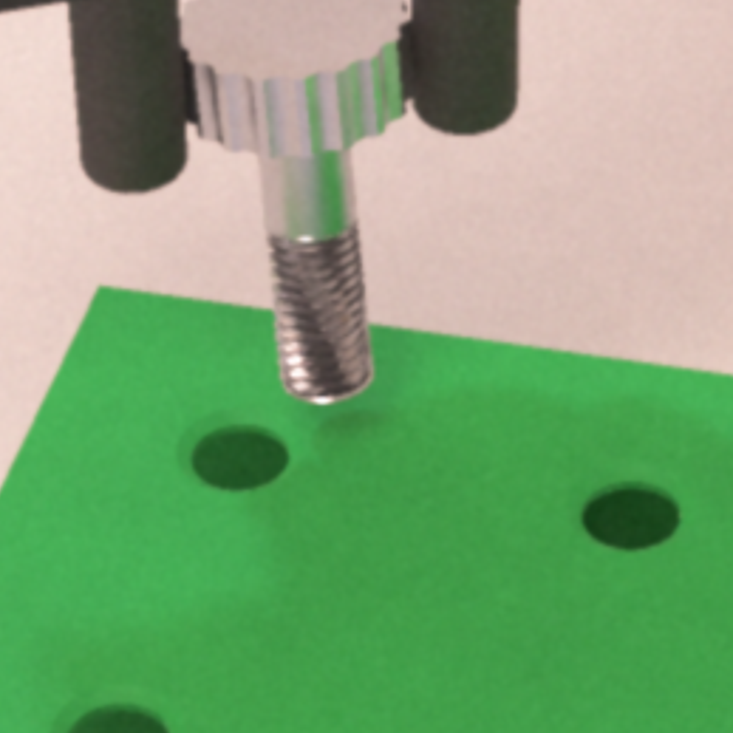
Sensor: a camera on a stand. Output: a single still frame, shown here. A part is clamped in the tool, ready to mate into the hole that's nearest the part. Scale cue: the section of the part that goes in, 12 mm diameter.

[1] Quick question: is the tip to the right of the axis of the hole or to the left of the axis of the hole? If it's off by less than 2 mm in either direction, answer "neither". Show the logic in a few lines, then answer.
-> Tip at [327, 380], hole at [239, 449]
Gap along the axis ≈ 8.7 mm
Pushed straight in, it lands at [331, 431]
Its miss has a component of 92.5 px to the right
Scale that way ≈ 7.8 px/mm
Offset = 92.5 / 7.8 = 11.9 mm
Final answer: right

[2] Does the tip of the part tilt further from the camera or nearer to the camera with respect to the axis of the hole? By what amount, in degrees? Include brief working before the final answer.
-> If it were straight, the part would be seen about 49° from end-on
It's seen about 56° from end-on
Its upper end leans 56 - 49 = 7° further from the camera, so its tip points nearer to the camera
Final answer: nearer, 7 degrees

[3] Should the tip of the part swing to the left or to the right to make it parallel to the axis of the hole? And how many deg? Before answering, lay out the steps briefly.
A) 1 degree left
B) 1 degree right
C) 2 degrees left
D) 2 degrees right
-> Tip at [327, 380]
50 mm back along its center line: [293, 41]
If it were straight, that would be at [306, 68]
The difference has a component of 10.9 px to the left
At about 8.27 px/mm, that's 10.9 / 8.27 = 1.3 mm
Its upper end leans asin(1.3 / 50) = 1° that way, so its tip points to the right
Final answer: A

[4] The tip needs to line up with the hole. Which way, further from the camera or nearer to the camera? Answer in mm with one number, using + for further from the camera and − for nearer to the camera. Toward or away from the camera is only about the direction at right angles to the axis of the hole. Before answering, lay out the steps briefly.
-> Tip at [327, 380], hole at [239, 449]
Gap along the axis ≈ 8.7 mm
Pushed straight in, it lands at [331, 431]
Its miss has a component of 10.9 px further from the camera
Scale that way ≈ 5.22 px/mm
Offset = 10.9 / 5.22 = 2.1 mm
Final answer: -2.1

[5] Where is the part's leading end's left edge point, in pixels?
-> [282, 384]

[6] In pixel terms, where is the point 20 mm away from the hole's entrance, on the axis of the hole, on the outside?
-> [229, 331]

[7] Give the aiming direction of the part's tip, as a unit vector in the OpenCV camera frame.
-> [0.06, 0.85, 0.52]

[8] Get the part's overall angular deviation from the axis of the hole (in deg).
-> 7 degrees
